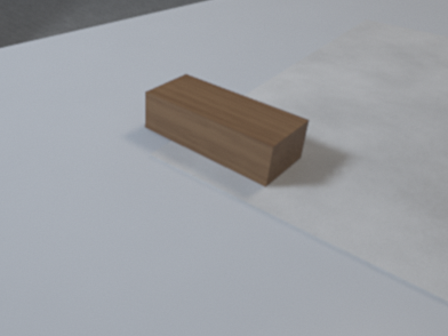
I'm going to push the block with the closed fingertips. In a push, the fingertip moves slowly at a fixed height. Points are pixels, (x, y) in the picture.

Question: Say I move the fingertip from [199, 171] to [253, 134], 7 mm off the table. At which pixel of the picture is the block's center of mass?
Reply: [221, 124]

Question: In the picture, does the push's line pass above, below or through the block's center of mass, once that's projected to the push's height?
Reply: Below it

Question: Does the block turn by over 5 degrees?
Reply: Yes.
